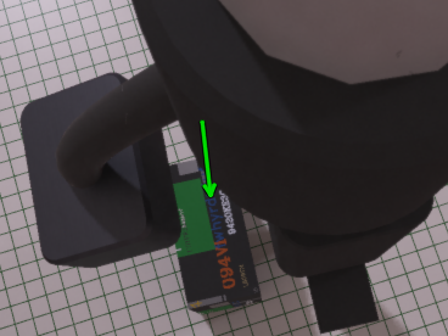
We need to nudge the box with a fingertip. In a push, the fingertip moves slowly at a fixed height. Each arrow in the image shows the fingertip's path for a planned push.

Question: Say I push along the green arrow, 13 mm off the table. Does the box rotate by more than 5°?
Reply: No
